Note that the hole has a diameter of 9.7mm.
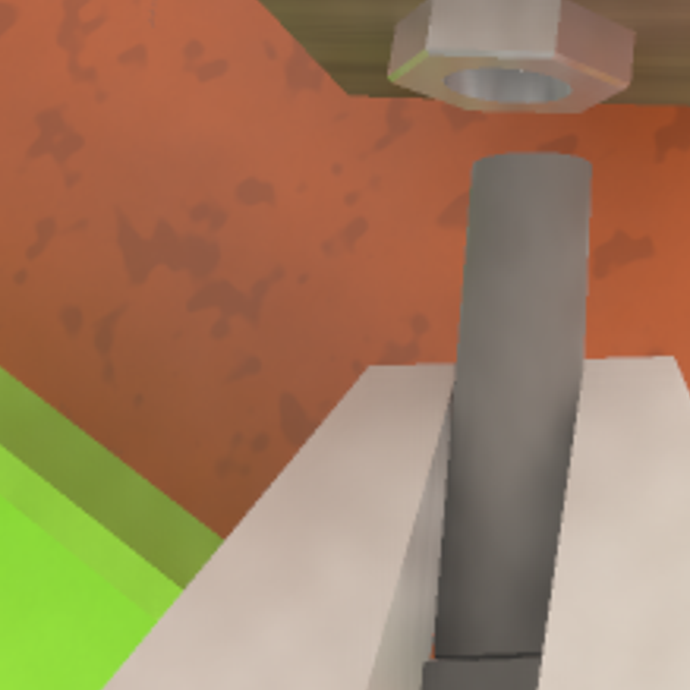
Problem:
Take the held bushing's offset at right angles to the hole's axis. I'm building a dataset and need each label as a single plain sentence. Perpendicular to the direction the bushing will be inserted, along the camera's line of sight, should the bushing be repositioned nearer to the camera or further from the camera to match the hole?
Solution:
It should be repositioned nearer to the camera.
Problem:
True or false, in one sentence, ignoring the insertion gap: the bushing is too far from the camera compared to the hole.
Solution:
True, it is too far from the camera.
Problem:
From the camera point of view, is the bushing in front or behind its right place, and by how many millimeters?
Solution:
Behind, 4.4 mm
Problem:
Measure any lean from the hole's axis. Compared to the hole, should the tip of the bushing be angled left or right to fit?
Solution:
Right.
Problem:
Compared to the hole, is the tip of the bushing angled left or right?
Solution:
Left.
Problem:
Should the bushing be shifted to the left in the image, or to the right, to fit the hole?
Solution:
It should be shifted to the left.
